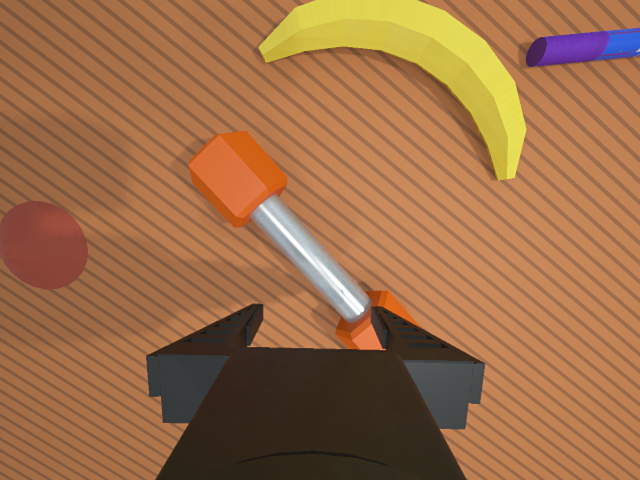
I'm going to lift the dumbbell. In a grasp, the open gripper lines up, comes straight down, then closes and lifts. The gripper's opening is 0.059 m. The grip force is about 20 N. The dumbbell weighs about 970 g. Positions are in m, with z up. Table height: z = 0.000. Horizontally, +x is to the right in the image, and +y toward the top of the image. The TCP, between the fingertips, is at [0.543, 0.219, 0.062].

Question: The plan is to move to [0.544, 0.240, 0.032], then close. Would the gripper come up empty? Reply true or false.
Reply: true
